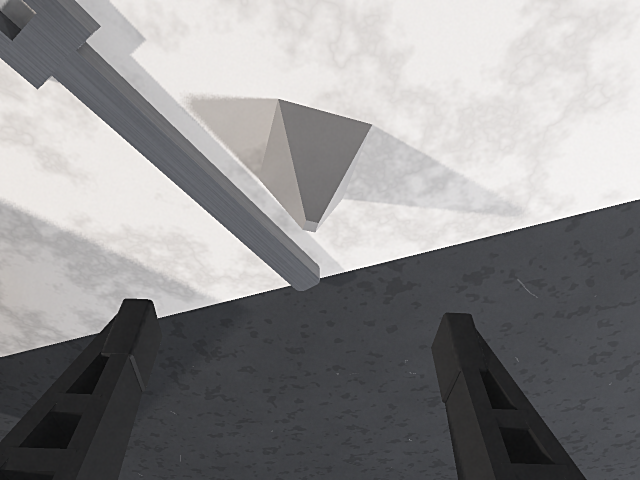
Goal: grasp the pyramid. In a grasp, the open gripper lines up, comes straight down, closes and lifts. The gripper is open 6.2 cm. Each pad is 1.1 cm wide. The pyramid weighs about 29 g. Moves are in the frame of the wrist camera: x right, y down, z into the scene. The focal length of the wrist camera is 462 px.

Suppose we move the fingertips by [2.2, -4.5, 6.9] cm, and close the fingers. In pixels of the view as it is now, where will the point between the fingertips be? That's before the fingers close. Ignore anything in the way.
[365, 169]

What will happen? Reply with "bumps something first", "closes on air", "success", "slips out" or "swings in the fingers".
slips out
